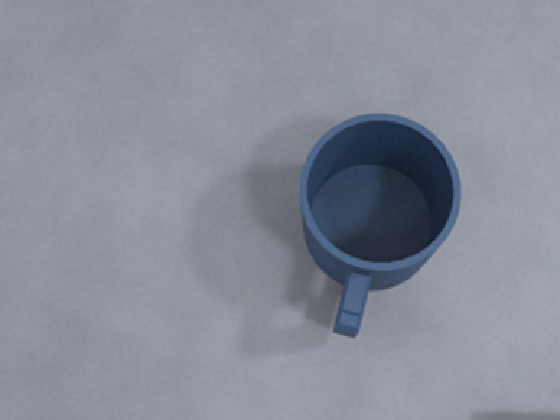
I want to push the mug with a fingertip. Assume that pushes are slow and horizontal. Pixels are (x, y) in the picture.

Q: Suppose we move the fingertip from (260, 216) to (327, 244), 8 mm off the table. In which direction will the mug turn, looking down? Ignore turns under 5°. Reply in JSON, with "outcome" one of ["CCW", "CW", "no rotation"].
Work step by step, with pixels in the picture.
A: In the picture, it goes mostly right.
The center of mass is at (370, 222). Projected to the push's height, it's at (367, 231).
The push's line passes below the center of mass.
Pushing right, below the center of mass, turns it counterclockwise.
Answer: {"outcome": "CCW"}
